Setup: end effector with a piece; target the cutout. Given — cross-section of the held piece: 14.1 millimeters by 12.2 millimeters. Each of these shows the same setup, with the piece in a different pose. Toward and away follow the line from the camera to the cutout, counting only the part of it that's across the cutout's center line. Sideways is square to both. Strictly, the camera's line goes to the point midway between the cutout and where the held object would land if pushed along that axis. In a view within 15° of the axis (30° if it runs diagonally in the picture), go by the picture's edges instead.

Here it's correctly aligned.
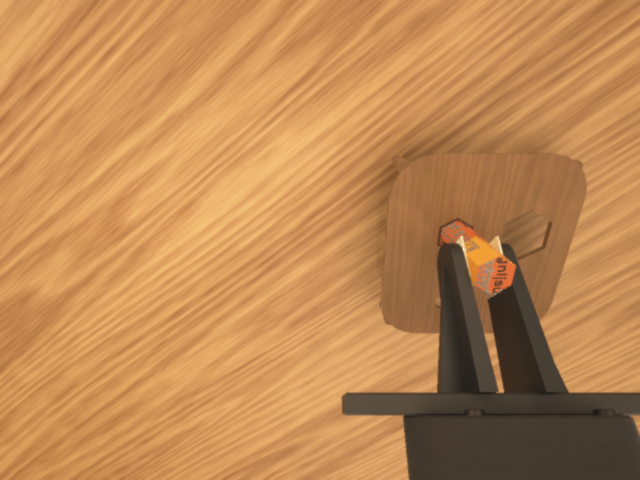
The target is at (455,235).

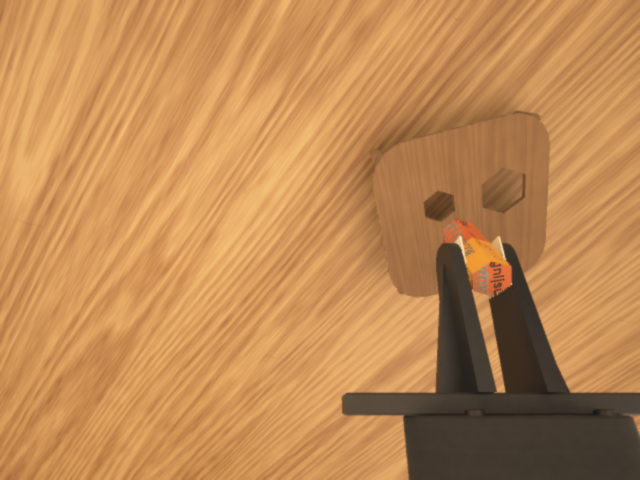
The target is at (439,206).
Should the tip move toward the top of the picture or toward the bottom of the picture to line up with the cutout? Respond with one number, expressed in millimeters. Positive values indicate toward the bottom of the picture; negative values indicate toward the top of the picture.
-4

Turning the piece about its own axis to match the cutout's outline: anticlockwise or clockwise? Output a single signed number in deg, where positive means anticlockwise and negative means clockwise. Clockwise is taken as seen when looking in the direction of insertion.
0

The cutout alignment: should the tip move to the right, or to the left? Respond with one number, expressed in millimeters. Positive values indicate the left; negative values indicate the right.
1
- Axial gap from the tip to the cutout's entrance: 23 mm

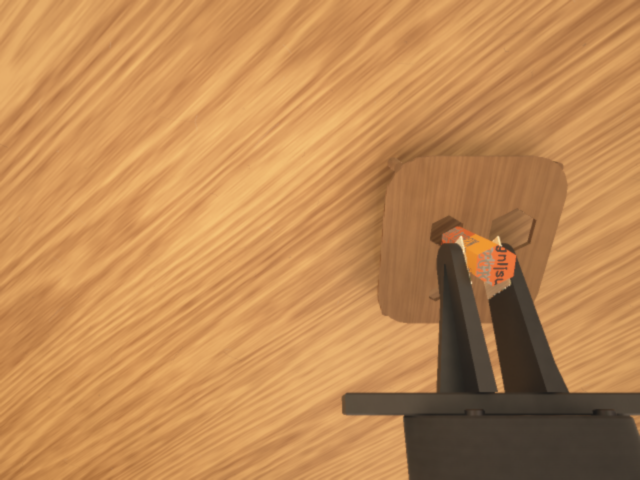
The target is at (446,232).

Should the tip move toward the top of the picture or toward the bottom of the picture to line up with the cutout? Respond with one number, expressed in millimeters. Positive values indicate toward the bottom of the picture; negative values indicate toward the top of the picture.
0

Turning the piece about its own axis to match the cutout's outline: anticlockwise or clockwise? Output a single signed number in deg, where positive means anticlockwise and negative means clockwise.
0

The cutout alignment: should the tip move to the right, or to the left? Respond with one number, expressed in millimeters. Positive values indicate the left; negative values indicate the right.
0
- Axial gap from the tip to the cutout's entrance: 12 mm

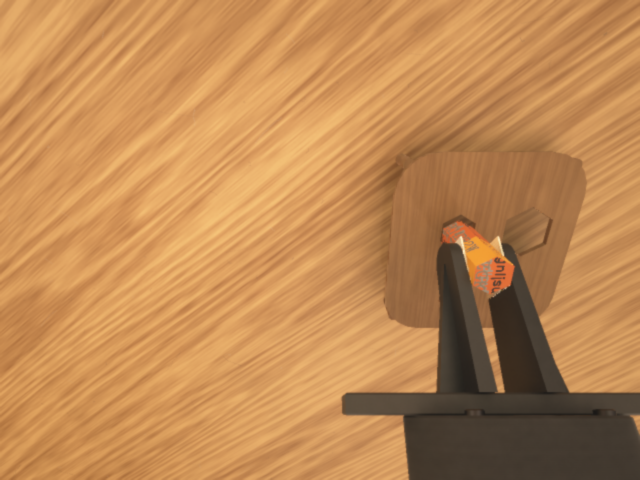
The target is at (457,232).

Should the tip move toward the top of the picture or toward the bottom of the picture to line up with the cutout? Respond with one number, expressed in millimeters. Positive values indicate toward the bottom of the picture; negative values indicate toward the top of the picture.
0

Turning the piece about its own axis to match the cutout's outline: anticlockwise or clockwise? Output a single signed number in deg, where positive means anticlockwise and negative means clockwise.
-2

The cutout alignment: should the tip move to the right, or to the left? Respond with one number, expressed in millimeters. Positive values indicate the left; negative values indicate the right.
-2
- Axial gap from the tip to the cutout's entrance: 4 mm

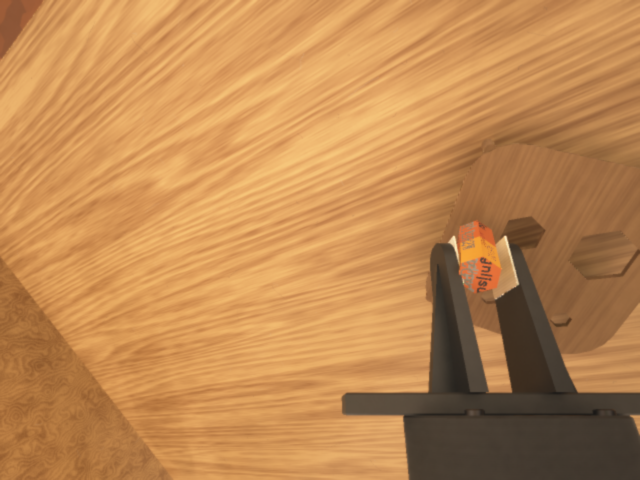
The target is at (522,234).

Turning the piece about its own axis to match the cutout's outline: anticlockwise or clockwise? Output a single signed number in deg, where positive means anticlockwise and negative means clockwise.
-10

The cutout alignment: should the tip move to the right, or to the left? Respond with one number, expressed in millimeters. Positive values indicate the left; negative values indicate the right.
-17
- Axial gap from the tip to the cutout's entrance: 4 mm

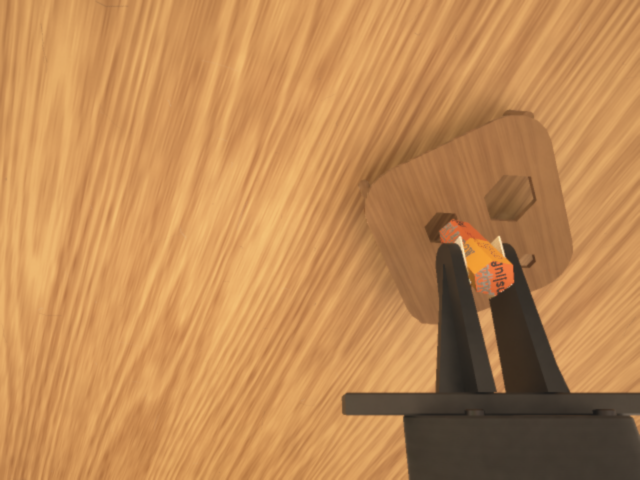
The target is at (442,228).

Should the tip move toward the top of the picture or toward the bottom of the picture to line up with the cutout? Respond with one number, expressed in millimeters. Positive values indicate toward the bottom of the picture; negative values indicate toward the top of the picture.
0

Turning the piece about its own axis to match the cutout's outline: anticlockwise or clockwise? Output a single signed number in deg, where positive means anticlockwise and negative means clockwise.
9

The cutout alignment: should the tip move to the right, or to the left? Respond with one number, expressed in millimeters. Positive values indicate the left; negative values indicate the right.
3
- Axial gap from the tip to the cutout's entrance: 7 mm

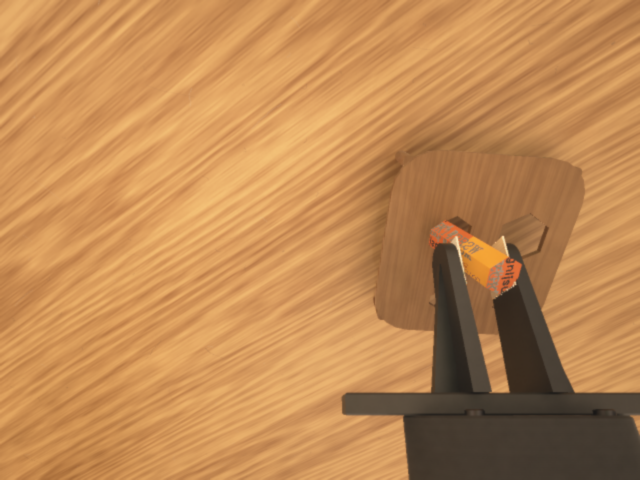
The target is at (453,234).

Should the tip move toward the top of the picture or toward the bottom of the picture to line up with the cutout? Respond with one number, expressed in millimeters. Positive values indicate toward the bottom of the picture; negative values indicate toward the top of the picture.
0

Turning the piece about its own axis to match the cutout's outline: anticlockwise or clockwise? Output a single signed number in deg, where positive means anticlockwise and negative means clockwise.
-4

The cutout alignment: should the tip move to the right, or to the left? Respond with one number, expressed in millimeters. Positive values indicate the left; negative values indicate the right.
-5
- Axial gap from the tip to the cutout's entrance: 2 mm

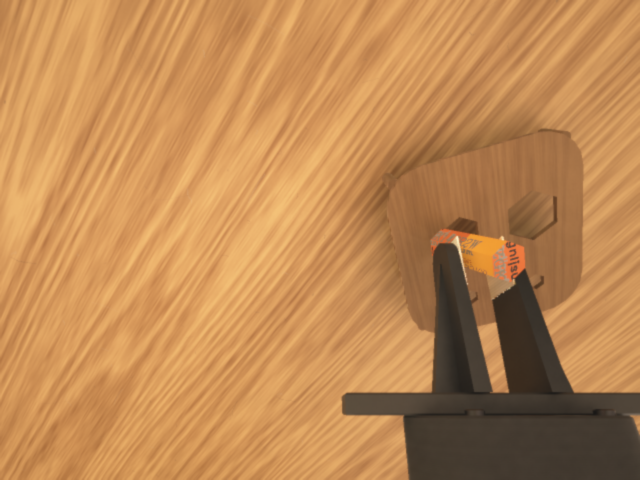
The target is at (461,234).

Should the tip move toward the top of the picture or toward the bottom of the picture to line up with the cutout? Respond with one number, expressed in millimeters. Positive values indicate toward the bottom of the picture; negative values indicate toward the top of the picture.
-3

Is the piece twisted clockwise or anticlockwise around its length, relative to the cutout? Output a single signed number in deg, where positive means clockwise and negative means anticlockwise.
6

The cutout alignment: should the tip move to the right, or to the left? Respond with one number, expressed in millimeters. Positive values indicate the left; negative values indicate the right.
-9
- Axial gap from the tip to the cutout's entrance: 4 mm
